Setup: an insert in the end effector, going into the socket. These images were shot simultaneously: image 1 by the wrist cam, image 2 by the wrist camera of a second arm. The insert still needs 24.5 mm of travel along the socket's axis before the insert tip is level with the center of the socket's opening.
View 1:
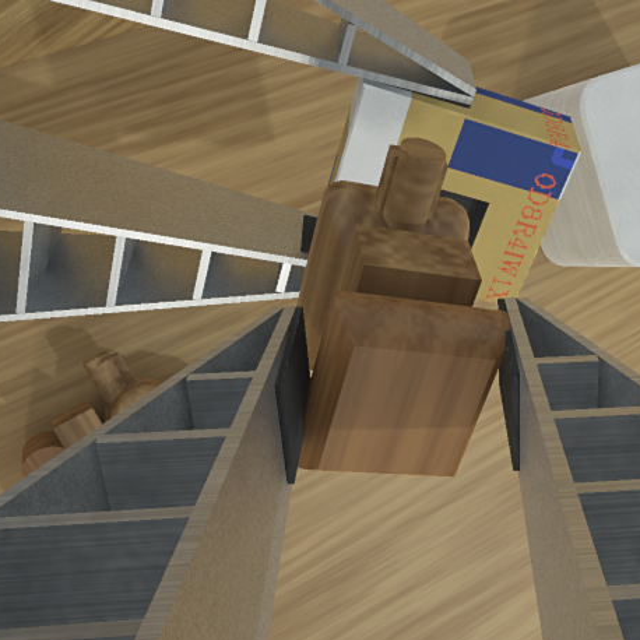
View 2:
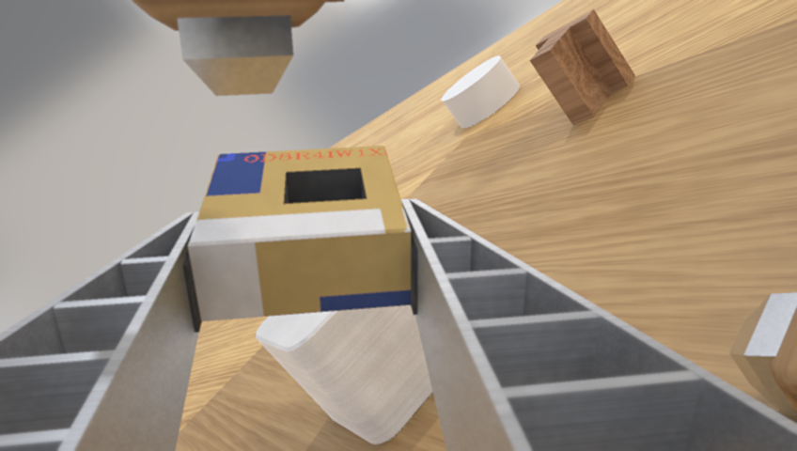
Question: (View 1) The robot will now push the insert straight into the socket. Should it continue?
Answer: No. Swing the insert's back end 9° to the left and 3° nearer to the camera, pivoting on its tip. Move the insert 13 mm to the right and 16 mm further from the camera. Then push it straight in.
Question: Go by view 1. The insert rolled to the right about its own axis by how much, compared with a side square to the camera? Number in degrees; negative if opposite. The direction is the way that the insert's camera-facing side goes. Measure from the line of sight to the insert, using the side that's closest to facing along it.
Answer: 24
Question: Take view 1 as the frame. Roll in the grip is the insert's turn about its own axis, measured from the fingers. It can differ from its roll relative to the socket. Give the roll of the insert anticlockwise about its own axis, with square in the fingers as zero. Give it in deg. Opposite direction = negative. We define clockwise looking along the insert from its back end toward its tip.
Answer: -18
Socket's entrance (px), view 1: (438, 226)
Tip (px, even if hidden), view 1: (361, 217)
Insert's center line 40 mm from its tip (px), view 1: (397, 378)
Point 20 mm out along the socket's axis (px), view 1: (441, 282)
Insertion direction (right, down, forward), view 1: [-0.10, -0.60, 0.79]
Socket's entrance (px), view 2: (324, 184)
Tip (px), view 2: (246, 91)
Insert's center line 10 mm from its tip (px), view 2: (239, 25)
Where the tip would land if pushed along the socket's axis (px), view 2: (262, 228)
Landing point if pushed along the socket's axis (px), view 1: (366, 150)
